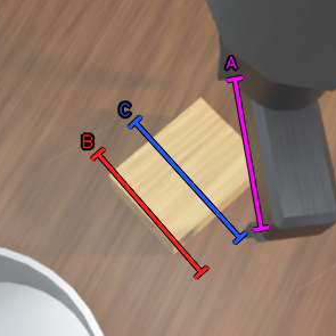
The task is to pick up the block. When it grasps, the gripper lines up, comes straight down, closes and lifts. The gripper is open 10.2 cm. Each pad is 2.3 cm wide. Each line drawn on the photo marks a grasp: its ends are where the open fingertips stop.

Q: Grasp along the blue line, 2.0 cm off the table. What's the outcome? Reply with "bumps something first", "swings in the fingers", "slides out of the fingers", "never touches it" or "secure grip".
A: secure grip
